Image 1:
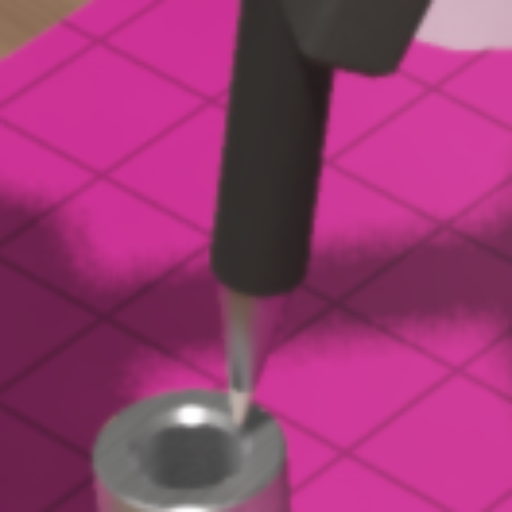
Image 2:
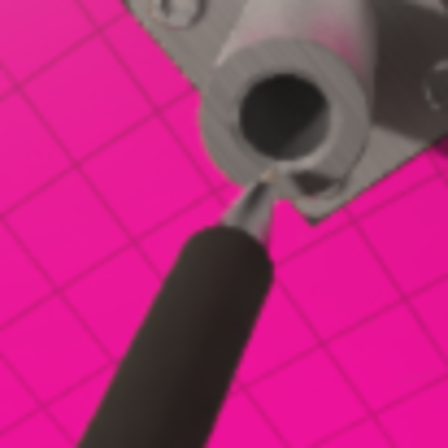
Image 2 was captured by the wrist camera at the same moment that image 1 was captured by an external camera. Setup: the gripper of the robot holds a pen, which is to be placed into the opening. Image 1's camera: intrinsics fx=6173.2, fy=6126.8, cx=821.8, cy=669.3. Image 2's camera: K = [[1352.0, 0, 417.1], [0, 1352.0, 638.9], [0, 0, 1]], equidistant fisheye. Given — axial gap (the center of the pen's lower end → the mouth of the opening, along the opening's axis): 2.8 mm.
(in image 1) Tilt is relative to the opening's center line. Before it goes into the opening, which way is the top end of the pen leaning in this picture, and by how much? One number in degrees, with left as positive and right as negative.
-8°
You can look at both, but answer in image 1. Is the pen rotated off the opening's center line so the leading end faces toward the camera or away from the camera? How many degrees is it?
away, 6°
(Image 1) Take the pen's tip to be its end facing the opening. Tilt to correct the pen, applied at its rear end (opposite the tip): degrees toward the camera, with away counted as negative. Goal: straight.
-6°
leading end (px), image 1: (238, 421)
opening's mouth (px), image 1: (189, 448)
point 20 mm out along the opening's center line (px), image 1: (174, 279)
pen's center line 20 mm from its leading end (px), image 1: (258, 266)
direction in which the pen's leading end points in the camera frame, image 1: [-0.16, 0.66, 0.73]
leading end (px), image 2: (273, 170)
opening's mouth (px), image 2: (284, 120)
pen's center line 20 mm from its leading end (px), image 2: (227, 266)
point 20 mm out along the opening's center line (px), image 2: (267, 184)
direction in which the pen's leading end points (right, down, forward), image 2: [0.12, -0.70, 0.70]
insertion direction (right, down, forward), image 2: [-0.01, -0.62, 0.78]
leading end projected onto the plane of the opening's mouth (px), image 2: (276, 161)
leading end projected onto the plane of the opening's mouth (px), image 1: (240, 444)
